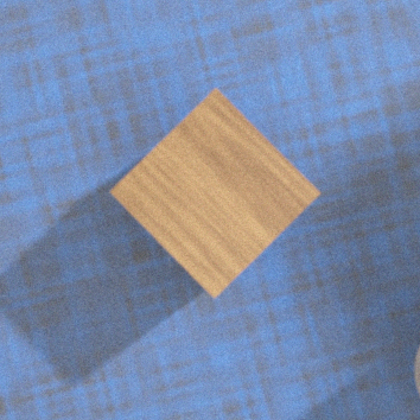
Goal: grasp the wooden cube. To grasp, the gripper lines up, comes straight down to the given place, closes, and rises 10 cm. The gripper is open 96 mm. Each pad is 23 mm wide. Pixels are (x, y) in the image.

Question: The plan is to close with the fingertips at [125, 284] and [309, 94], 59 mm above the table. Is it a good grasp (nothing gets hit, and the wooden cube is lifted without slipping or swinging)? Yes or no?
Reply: No
